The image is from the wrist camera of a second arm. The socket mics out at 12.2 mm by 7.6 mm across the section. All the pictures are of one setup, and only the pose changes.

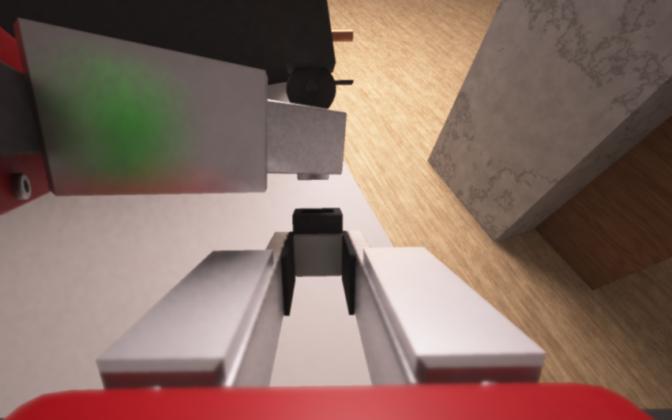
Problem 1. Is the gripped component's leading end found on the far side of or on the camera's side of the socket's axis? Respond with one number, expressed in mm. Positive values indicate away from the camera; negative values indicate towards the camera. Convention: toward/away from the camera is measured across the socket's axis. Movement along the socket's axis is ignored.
4
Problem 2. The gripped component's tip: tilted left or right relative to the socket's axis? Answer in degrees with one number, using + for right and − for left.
-0.1
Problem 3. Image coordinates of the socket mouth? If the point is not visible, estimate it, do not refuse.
(317, 211)

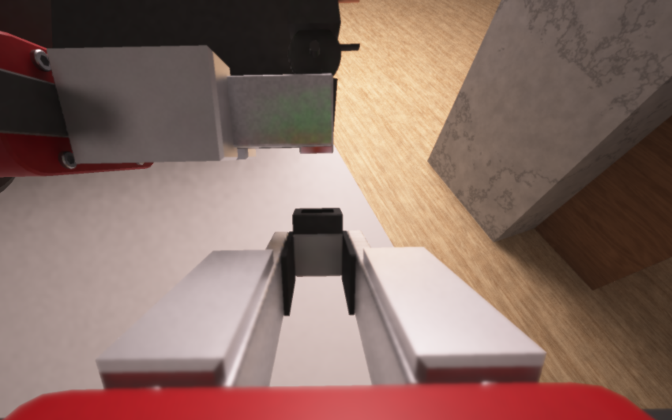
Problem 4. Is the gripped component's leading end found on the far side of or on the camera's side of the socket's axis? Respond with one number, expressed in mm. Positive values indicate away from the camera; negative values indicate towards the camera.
0
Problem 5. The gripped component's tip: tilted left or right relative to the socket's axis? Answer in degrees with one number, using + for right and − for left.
0.0
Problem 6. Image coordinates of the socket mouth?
(317, 211)
